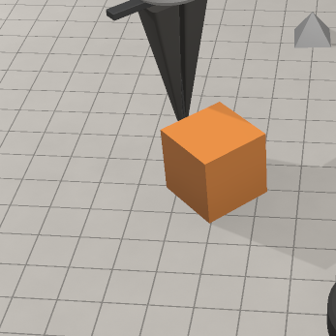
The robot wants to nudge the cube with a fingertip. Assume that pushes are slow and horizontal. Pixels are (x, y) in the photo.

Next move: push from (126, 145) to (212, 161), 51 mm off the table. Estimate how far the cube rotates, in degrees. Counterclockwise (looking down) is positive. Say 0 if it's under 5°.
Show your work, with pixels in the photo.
In the photo, it goes mostly right.
The center of mass is at (214, 161). Projected to the push's height, it's at (213, 138).
The push's line passes below the center of mass.
Pushing right, below the center of mass, turns it counterclockwise.
Answer: 23
